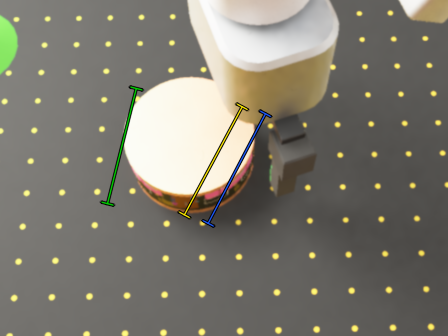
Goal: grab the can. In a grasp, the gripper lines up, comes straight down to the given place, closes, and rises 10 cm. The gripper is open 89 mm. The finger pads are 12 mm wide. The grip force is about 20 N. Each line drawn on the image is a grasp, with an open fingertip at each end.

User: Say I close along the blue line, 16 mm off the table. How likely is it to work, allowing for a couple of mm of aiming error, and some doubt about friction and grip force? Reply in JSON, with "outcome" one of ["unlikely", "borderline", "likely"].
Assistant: {"outcome": "unlikely"}
